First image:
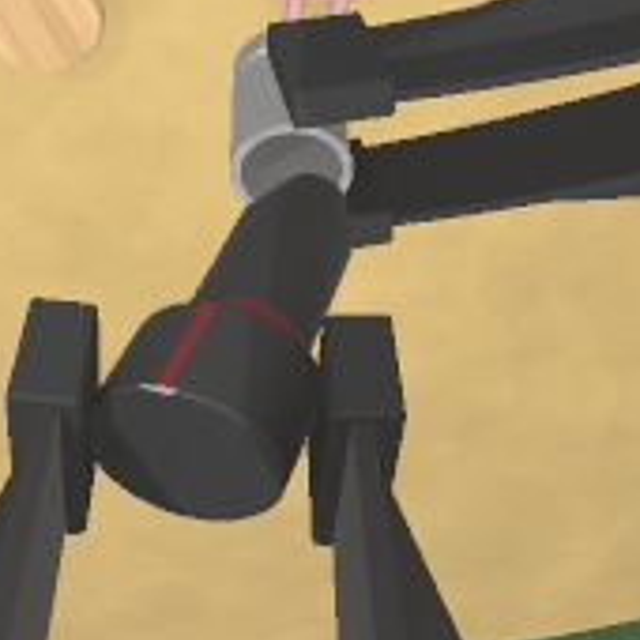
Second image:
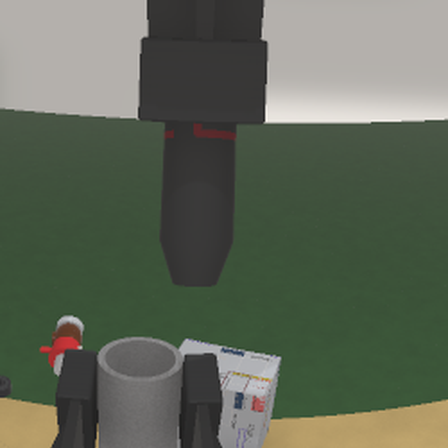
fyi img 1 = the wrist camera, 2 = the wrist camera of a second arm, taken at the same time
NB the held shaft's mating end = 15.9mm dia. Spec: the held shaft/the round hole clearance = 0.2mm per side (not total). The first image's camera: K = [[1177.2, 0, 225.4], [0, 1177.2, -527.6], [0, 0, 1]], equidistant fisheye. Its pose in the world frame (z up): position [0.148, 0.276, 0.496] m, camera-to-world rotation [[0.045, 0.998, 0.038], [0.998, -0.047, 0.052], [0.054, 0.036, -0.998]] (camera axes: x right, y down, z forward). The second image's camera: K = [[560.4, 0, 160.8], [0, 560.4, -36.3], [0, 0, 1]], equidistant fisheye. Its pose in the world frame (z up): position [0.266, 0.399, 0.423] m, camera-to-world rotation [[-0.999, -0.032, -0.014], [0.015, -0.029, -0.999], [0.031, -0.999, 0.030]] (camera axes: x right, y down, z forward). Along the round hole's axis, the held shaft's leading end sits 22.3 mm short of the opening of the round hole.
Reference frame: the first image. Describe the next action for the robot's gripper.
Swing the held shaft's rear end 17° right, pivoting on its tip. Move the held shaft 2.9 mm left and 11.0 mm farther from the camera. Then guide it straight in.
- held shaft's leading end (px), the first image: (312, 199)
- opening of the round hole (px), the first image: (291, 172)
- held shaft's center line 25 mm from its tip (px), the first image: (259, 309)
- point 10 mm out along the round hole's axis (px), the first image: (293, 208)
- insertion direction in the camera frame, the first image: [0.02, -0.03, 1.00]
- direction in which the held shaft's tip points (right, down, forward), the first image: [0.32, -0.03, 0.95]
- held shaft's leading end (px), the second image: (194, 283)
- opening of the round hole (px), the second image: (140, 358)
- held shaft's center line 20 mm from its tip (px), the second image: (198, 194)
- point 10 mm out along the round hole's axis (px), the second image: (141, 323)
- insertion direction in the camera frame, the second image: [-0.03, 0.99, -0.10]
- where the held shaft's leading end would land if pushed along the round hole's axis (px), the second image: (189, 364)
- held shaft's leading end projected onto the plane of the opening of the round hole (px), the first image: (306, 117)
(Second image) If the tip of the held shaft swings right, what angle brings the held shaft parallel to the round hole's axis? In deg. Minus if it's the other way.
0
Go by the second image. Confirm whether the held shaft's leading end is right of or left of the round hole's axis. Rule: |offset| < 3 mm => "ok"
right
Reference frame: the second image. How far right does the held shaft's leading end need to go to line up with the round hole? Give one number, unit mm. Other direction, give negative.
-11.2
